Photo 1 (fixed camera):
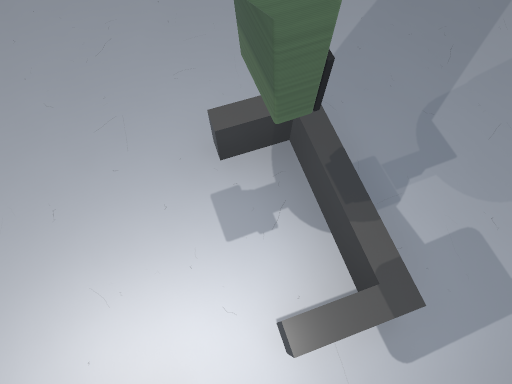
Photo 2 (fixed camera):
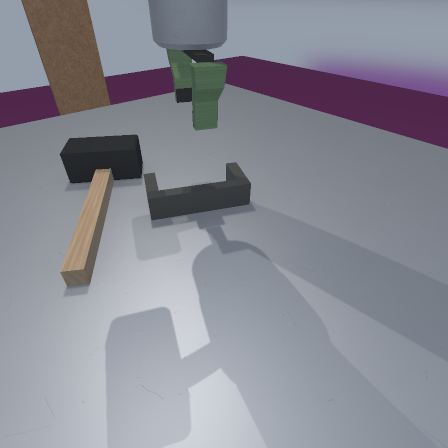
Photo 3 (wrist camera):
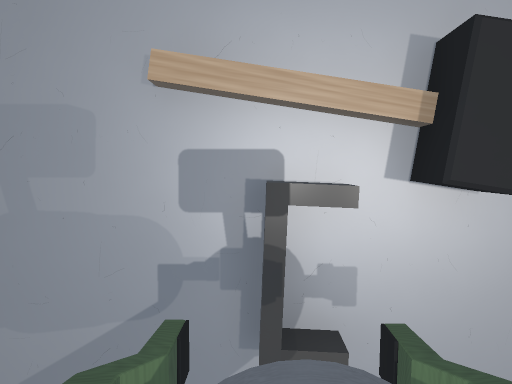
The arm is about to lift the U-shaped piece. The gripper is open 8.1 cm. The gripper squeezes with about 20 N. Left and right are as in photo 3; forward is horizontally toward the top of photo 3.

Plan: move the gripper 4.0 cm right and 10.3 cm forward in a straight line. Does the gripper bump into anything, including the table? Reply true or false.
false
